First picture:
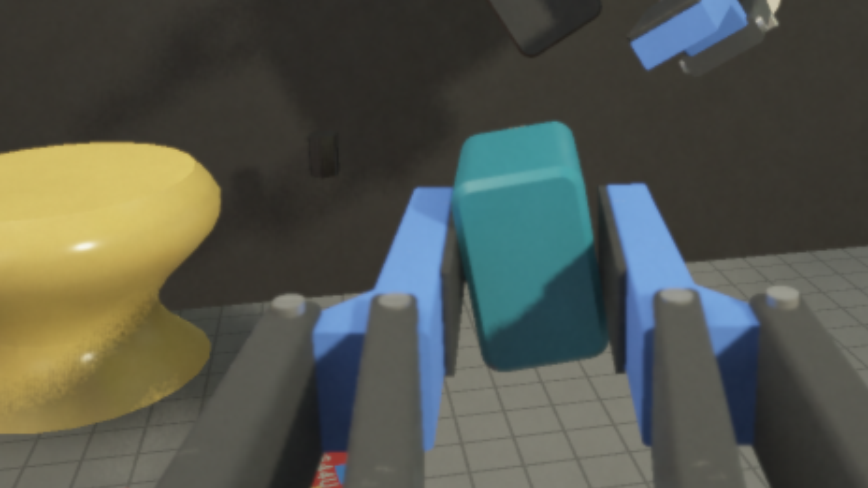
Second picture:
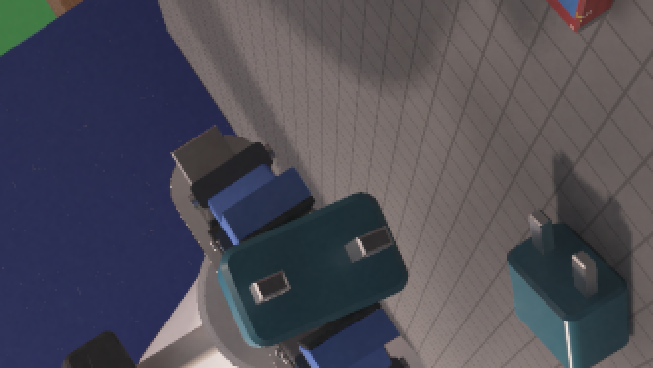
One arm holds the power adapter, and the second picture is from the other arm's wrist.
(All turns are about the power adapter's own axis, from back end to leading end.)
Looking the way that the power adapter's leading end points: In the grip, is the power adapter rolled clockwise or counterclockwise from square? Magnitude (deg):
9 deg counterclockwise
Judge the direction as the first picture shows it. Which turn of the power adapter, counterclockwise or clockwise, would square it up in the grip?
clockwise
